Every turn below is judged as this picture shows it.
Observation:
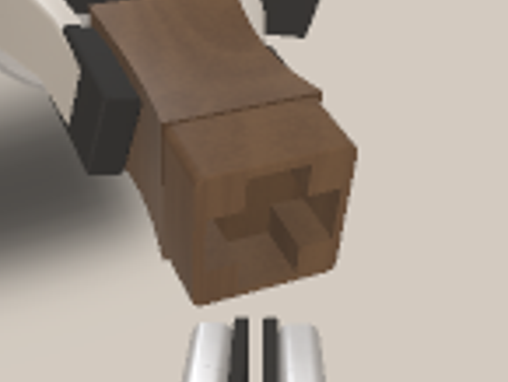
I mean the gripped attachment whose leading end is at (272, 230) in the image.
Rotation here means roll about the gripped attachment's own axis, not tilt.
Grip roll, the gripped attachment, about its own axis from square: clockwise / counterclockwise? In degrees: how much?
counterclockwise, 15°
